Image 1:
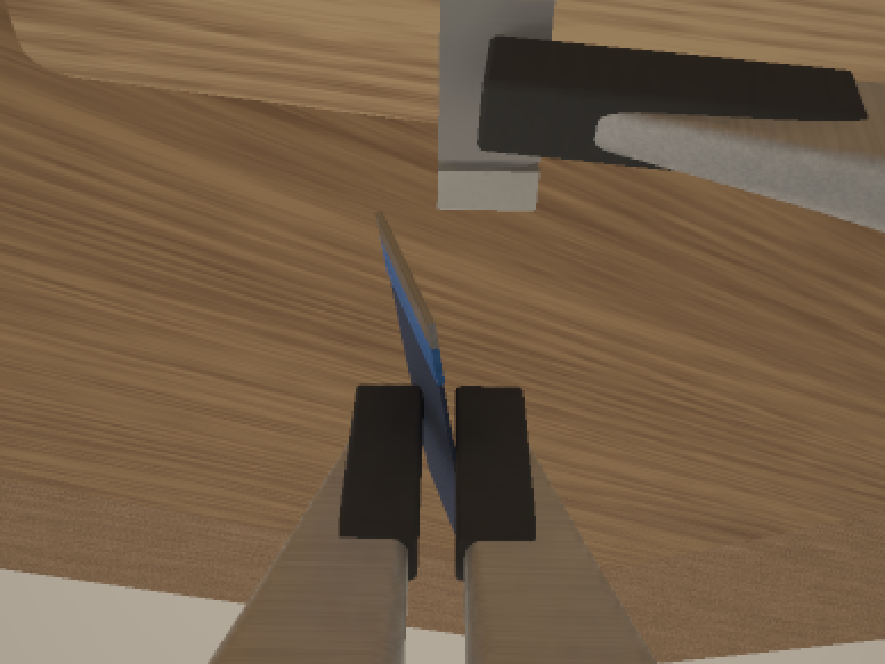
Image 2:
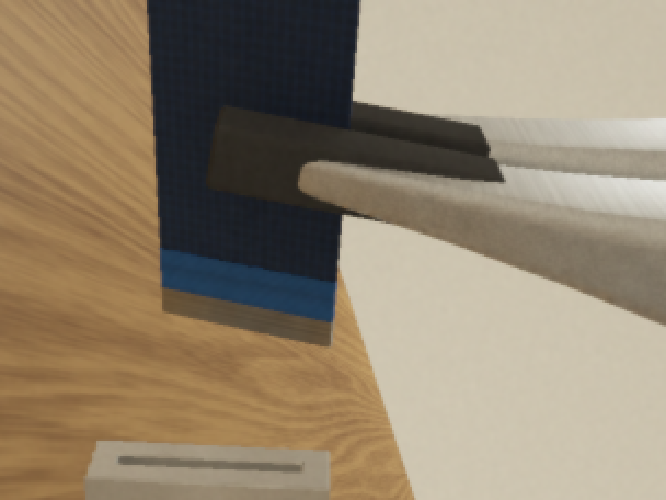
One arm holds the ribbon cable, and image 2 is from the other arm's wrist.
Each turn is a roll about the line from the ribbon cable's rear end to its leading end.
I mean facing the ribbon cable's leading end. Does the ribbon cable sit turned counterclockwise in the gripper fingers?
yes
